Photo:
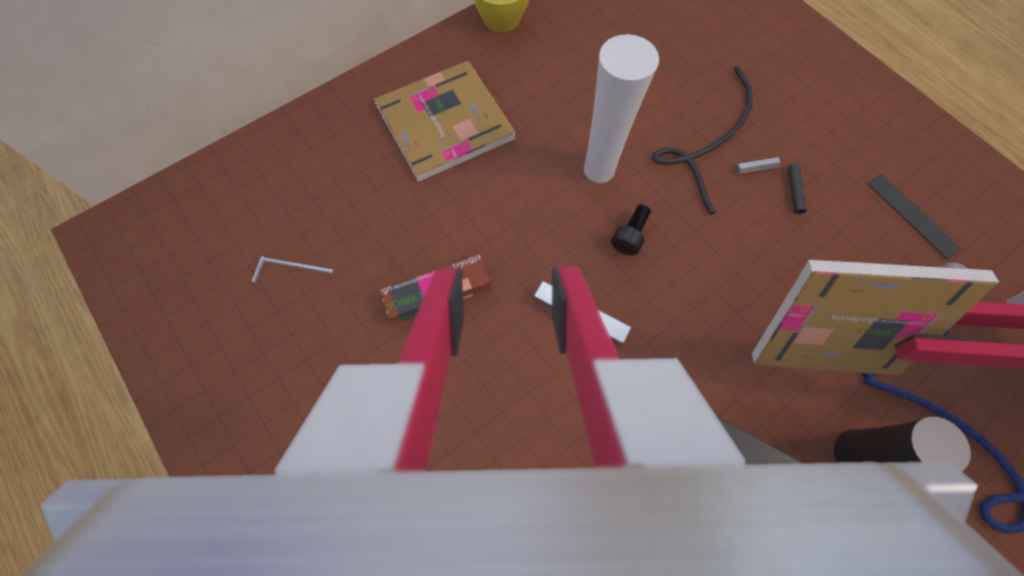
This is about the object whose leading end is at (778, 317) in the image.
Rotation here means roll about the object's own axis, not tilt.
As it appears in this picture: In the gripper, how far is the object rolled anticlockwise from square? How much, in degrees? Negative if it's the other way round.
13
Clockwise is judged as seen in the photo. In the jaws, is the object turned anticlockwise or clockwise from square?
anticlockwise
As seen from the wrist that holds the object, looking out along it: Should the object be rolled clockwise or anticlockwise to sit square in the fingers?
anticlockwise
